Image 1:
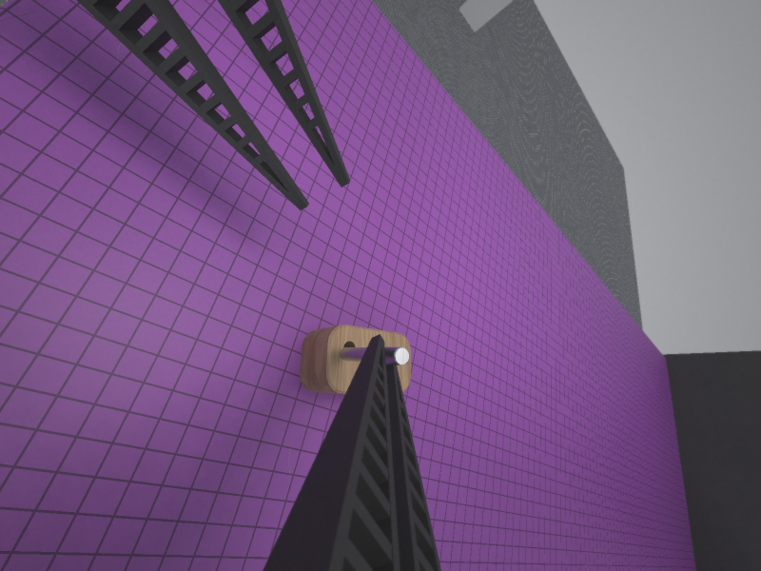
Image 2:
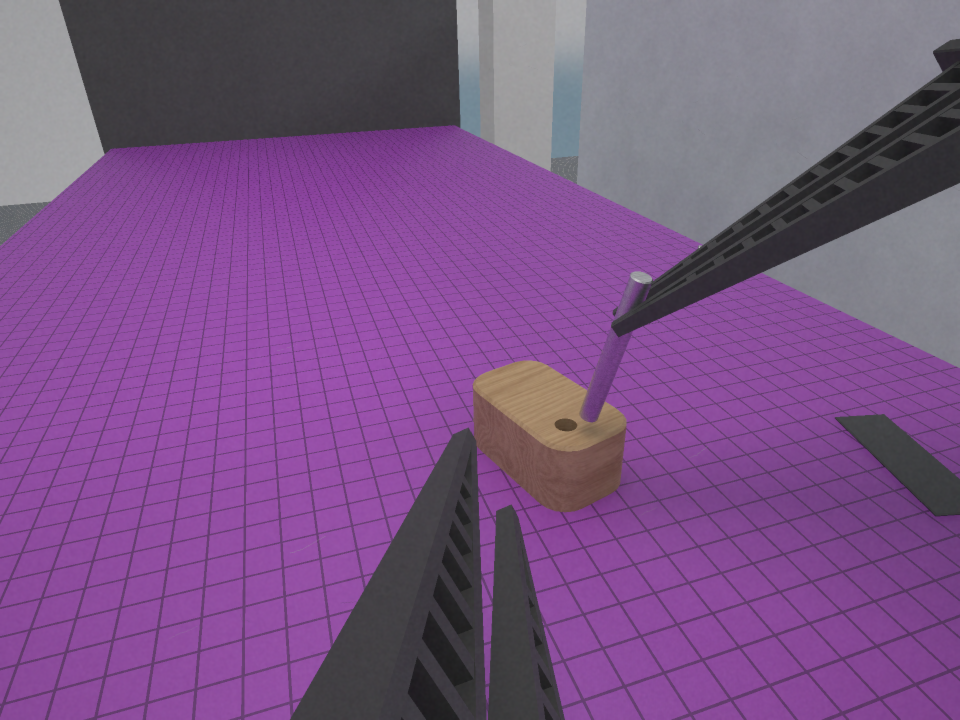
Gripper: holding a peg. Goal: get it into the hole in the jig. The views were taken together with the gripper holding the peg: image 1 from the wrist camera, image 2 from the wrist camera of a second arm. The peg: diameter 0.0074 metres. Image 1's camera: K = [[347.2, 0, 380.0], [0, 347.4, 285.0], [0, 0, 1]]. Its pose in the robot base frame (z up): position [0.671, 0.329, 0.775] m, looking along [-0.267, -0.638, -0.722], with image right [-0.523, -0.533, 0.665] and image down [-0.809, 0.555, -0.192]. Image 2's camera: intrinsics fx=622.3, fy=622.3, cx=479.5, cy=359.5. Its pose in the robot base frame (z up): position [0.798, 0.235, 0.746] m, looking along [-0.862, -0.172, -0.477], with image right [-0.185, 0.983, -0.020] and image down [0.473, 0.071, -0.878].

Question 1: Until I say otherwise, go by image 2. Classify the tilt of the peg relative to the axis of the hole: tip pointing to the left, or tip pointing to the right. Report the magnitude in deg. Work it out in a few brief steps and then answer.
Tip at (588, 416)
50 mm back along its center line: (631, 305)
If it were straight, that would be at (597, 292)
The difference has a component of 33.6 px to the right
At about 3.07 px/mm, that's 33.6 / 3.07 = 10.9 mm
Its back end leans asin(10.9 / 50) = 13° that way, so its tip points to the left
So: left, 13 degrees
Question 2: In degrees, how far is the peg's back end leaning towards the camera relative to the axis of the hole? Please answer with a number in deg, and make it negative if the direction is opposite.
+7
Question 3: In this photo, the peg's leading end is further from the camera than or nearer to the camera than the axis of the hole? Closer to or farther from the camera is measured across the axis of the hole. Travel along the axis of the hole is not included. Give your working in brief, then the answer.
Image 2: tip at (588, 416), hole at (565, 424)
Image 1: tip at (345, 353), hole at (349, 348)
Let g be the gap along the axis, d the offset away from image 2's camera, and s the offset to the right in image 2
s ≈ 8.2 mm
In image 2 it looks 3.8 mm out along the axis: 0.83 g + 0.56 d - 0.01 s = 3.8
In image 1 it looks 2.6 mm across the axis (down is positive): 0.79 d + 0.61 s = 2.6
Solving: g = 6.7 mm, d = -3.0 mm
So: nearer
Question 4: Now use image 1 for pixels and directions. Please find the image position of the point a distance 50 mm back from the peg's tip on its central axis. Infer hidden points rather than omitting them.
(389, 355)
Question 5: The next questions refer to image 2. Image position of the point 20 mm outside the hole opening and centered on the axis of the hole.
(568, 380)
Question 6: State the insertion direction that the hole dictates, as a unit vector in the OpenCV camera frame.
[0.02, 0.88, 0.48]
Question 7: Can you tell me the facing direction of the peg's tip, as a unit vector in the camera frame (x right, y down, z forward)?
[-0.18, 0.78, 0.60]
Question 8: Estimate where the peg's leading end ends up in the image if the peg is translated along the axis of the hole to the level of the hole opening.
(587, 431)
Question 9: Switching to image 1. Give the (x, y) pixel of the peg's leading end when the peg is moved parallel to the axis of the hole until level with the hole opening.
(338, 354)
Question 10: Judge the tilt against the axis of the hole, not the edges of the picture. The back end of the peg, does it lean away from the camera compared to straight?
No
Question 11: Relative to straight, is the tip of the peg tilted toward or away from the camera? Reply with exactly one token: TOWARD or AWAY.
AWAY
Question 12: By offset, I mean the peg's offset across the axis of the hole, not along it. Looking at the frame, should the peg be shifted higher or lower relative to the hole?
Higher
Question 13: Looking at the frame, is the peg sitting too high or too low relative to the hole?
Too low
